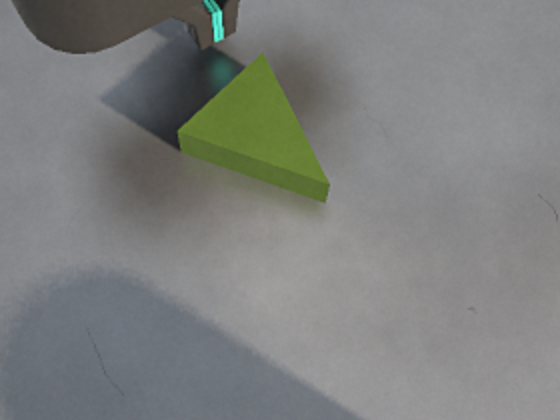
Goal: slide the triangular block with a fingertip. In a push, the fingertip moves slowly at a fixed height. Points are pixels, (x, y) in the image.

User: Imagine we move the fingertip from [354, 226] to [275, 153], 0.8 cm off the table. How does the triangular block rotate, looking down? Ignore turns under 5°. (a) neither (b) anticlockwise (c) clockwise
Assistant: a
